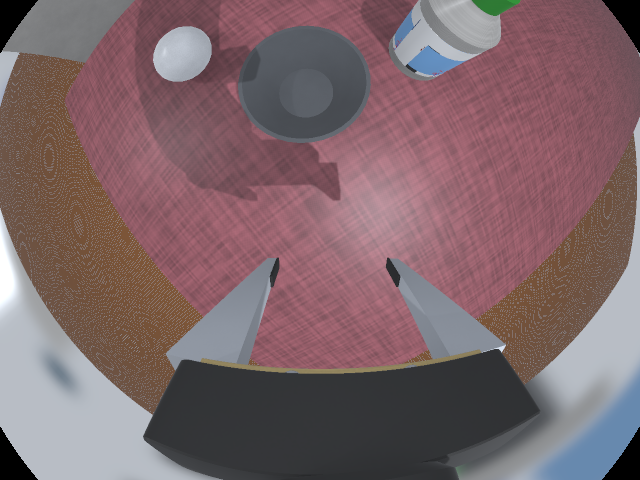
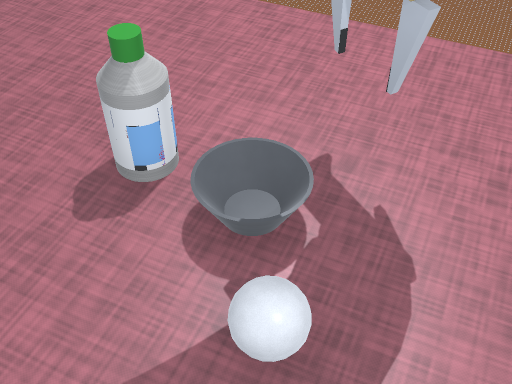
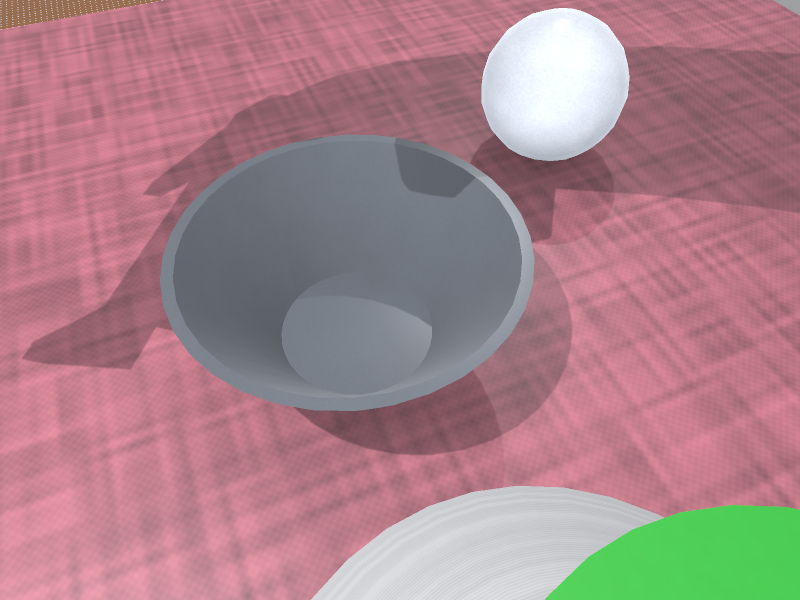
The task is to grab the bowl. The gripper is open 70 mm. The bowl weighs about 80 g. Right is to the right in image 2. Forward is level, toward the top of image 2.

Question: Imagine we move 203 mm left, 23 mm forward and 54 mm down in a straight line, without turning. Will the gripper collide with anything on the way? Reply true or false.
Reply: true
